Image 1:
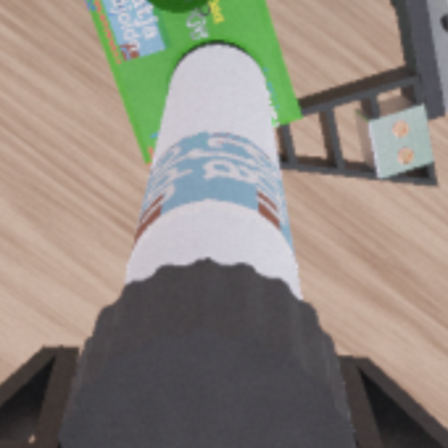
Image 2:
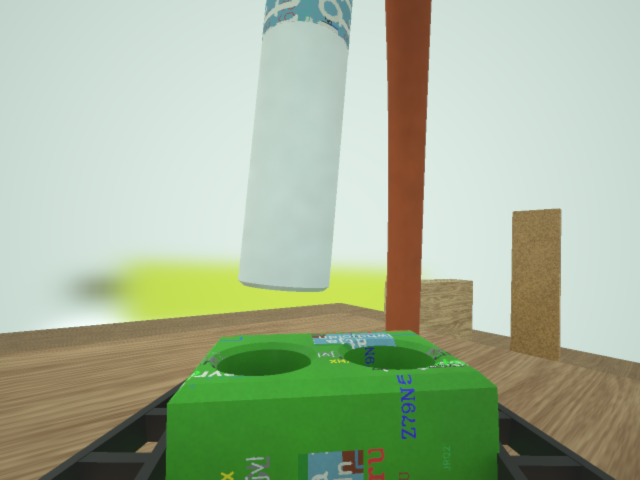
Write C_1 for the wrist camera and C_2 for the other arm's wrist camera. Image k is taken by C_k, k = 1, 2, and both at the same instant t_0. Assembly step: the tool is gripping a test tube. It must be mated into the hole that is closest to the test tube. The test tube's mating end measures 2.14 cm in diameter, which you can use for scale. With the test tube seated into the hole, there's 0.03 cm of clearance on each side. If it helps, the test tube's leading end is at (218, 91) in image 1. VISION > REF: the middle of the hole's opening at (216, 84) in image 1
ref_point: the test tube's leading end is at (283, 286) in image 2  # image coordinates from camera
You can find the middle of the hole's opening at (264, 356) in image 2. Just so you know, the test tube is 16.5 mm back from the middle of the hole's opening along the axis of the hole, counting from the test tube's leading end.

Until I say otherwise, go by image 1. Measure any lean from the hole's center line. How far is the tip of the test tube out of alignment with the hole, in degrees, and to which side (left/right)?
2 degrees, right
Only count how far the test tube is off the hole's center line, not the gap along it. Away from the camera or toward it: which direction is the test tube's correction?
Away from the camera.
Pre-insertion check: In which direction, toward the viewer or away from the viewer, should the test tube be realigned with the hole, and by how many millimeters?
Away from the viewer, 4.6 mm
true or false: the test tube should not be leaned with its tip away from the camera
true
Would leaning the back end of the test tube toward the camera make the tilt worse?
Yes
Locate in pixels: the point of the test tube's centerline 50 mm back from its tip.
(215, 177)
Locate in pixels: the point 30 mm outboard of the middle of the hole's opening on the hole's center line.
(220, 135)
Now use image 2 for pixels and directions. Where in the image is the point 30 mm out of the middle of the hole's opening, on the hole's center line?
(265, 230)
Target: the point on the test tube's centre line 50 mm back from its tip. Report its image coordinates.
(302, 84)
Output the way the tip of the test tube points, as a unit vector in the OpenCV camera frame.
[-0.08, 0.99, -0.07]
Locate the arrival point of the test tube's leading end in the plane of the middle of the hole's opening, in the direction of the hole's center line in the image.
(283, 357)
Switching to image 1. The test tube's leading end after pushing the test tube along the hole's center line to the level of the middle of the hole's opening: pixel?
(216, 66)
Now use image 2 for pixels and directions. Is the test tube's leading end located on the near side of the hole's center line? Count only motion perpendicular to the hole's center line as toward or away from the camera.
Yes
